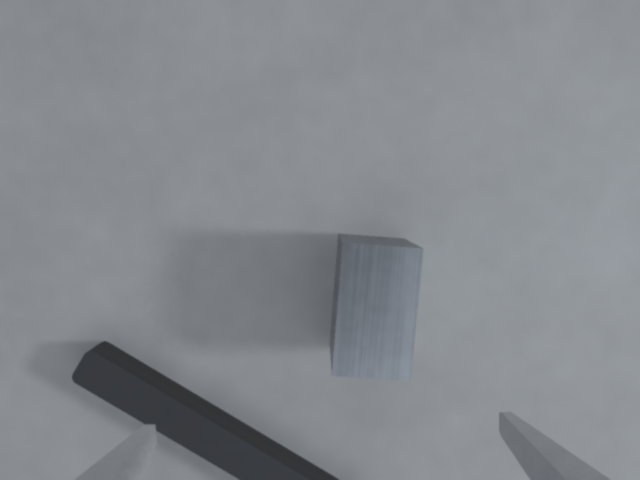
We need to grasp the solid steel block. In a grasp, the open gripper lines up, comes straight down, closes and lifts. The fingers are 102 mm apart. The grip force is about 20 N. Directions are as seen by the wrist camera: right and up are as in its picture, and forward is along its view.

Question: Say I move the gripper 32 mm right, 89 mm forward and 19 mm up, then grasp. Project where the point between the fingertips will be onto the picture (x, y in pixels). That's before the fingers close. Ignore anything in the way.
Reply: (389, 315)

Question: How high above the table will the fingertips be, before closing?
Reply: 20 mm

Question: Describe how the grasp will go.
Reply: It's held firmly, and lifts cleanly.

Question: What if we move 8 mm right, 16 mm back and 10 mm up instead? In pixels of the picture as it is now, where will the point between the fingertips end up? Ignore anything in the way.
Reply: (358, 413)

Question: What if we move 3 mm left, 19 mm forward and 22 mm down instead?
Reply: (317, 469)
